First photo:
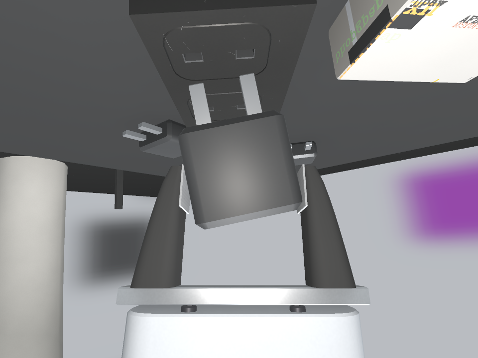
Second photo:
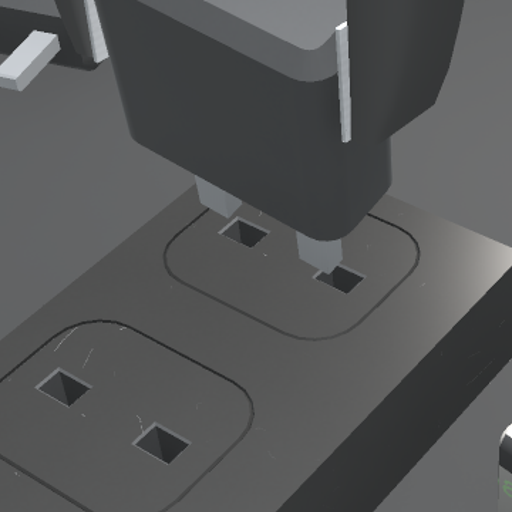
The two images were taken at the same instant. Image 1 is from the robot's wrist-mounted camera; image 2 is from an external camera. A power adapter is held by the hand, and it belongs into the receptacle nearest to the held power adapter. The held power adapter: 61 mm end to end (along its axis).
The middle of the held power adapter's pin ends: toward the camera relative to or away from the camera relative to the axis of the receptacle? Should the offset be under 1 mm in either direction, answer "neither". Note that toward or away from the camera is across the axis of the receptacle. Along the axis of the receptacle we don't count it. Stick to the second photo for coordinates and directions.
toward
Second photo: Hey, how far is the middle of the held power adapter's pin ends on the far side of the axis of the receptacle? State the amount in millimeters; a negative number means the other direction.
-3.4
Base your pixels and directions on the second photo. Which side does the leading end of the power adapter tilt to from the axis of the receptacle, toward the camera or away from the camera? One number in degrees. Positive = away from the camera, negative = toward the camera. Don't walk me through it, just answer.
12
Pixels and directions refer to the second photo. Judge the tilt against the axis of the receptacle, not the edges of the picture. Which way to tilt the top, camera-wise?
Away from the camera.
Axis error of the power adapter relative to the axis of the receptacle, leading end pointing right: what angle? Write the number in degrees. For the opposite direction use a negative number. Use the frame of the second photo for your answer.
1
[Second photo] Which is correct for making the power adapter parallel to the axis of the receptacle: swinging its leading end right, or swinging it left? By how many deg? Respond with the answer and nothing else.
left, 1°
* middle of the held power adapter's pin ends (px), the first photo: [221, 80]
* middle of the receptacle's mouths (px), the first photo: [219, 55]
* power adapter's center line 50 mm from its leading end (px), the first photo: [245, 193]
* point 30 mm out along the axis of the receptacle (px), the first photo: [224, 122]
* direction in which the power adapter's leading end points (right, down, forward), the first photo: [-0.20, -0.98, 0.03]
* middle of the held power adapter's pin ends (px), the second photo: [270, 232]
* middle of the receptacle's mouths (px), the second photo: [290, 254]
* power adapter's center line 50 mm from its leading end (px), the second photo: [238, 25]
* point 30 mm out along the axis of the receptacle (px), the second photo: [276, 119]
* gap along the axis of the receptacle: 8.5 mm
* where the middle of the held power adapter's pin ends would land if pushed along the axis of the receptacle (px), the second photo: [274, 268]
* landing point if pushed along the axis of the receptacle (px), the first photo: [220, 62]
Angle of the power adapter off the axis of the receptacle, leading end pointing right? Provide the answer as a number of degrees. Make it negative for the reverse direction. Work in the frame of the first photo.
-7
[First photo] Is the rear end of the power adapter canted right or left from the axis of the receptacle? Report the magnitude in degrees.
right, 7°
